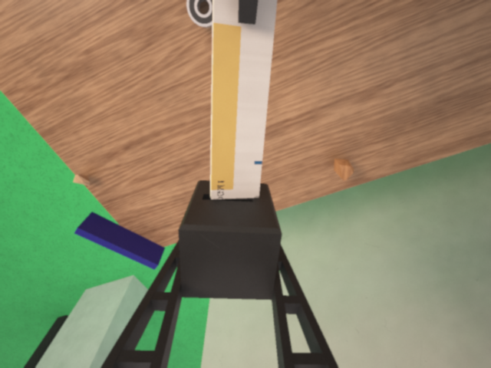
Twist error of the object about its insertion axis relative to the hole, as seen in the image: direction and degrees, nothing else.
counterclockwise 11°

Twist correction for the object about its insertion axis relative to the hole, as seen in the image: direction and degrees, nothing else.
clockwise 11°

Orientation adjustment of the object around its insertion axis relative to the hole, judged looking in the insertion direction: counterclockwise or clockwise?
clockwise

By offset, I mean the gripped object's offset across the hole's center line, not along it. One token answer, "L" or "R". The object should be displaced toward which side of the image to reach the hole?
L

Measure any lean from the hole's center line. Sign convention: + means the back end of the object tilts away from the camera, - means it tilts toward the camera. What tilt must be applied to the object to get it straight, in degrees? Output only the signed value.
-3

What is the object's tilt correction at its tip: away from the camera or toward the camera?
The tip needs 3° away from the camera.
